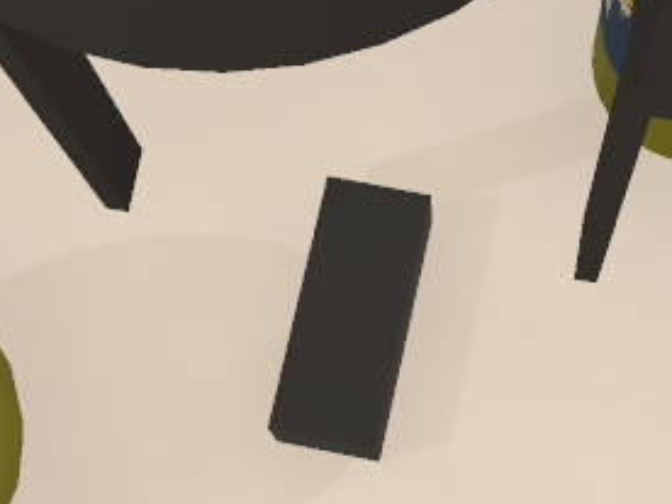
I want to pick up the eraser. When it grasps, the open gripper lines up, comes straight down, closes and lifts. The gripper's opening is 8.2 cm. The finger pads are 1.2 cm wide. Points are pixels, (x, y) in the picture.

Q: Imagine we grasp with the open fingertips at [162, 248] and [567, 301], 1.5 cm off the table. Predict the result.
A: The fingers miss it, and close on air.
